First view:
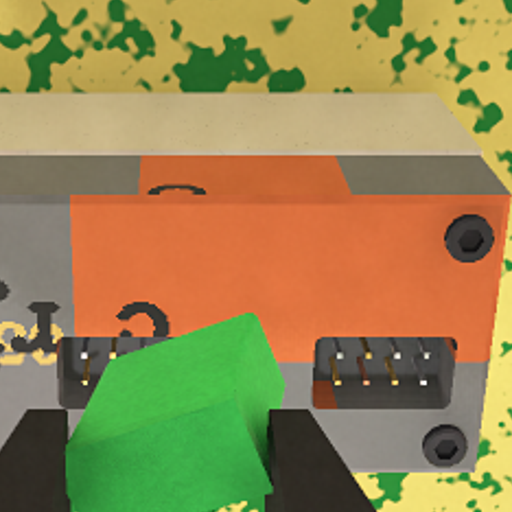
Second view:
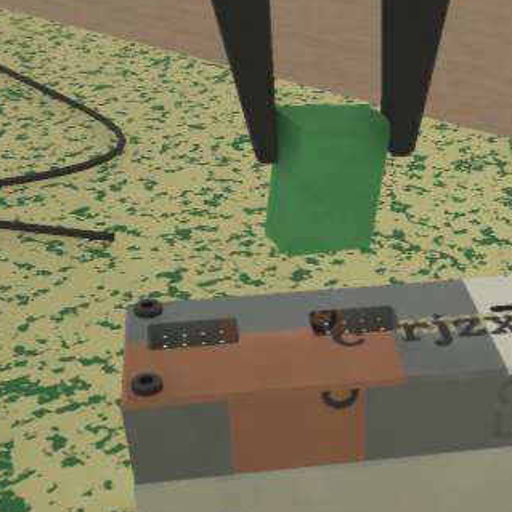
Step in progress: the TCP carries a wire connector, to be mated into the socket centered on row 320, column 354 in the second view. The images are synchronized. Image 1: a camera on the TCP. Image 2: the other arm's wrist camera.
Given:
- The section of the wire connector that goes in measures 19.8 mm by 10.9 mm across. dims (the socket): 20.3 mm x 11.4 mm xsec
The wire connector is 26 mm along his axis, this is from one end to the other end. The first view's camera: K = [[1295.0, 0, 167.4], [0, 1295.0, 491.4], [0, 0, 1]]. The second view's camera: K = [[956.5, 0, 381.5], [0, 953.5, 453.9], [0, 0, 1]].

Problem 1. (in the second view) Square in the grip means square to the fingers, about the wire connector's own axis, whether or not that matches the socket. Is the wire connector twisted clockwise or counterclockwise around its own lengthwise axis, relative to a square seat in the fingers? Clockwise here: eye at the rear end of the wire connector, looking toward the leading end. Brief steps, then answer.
Across its leading end, its midline runs from (275, 245) to (357, 236)
Square in the fingers, that would run from (269, 236) to (364, 245)
So it's rolled about 23° counterclockwise
So: Counterclockwise
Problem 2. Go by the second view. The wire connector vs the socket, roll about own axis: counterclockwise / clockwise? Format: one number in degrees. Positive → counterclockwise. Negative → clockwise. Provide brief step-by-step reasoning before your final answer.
Across its leading end, its midline runs from (275, 245) to (357, 236)
Matched to the socket, that would run from (269, 236) to (364, 245)
So it's rolled about 23° counterclockwise
So: 23
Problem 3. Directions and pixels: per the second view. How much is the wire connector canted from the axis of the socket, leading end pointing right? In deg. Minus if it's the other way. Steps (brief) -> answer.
Leading end at (317, 240)
20 mm back along its center line: (331, 145)
If it were straight, that would be at (314, 144)
The difference has a component of 17.1 px right
At about 5.23 px/mm, that's 17.1 / 5.23 = 3.3 mm
Its rear end leans asin(3.3 / 20) = 9° that way, so its leading end points left
So: -9
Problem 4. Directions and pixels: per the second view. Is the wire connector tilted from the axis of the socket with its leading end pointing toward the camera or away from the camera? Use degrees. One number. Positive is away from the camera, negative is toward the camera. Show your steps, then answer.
Leading end at (317, 240)
20 mm back along its center line: (331, 145)
If it were straight, that would be at (314, 144)
The difference has a component of 1.1 px away from the camera
At about 1.93 px/mm, that's 1.1 / 1.93 = 0.6 mm
Its rear end leans asin(0.6 / 20) = 2° that way, so its leading end points toward the camera
So: -2
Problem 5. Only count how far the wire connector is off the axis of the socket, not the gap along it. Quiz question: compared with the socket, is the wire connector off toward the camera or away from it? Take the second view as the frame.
Toward it
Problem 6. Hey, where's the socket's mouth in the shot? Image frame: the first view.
(127, 373)
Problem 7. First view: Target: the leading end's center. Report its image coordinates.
(196, 374)
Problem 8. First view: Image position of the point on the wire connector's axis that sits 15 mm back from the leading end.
(176, 429)
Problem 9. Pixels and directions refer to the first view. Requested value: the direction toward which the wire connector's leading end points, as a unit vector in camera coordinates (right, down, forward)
[0.17, -0.49, 0.86]
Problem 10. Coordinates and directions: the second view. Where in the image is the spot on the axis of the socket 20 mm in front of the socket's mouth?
(353, 241)
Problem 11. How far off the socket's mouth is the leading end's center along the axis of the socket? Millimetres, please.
26.5 mm
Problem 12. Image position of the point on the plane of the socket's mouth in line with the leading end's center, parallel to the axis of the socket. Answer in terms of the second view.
(320, 350)
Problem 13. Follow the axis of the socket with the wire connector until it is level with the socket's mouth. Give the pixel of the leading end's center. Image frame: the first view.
(192, 296)
